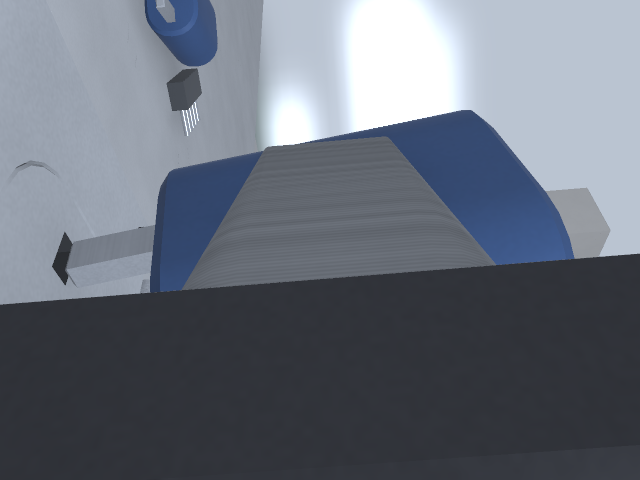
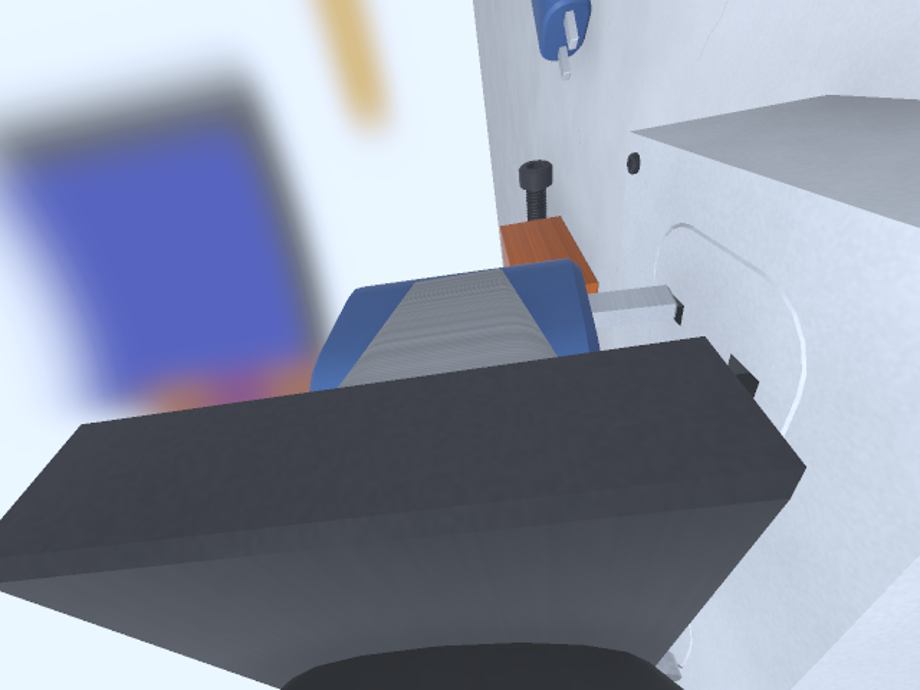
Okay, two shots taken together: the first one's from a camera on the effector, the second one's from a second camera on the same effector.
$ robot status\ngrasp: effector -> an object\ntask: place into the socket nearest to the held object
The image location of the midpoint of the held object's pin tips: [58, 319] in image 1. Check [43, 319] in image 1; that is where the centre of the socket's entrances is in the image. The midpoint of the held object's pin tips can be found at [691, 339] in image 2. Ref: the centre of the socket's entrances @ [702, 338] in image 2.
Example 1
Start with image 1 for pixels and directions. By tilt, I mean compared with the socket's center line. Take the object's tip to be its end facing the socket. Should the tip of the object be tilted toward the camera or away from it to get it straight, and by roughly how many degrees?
Away from the camera, 3°
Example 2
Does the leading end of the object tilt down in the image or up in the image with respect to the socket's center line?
down
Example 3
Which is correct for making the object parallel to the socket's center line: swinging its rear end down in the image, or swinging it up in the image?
down
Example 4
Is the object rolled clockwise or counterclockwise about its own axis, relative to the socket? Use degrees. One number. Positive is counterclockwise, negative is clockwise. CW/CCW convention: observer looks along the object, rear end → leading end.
-7
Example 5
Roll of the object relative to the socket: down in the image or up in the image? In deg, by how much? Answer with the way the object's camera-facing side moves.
up, 7°
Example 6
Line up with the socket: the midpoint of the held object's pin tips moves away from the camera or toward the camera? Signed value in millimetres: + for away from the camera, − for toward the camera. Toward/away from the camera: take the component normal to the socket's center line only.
0
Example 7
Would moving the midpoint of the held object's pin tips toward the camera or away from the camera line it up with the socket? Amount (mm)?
0 mm
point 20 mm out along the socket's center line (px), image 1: [187, 308]
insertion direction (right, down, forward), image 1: [-1.00, 0.08, 0.03]
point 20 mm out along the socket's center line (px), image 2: [586, 354]
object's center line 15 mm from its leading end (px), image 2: [601, 347]
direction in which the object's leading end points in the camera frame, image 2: [0.97, -0.10, -0.22]
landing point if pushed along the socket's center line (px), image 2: [703, 337]
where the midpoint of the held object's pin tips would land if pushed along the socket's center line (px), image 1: [44, 320]
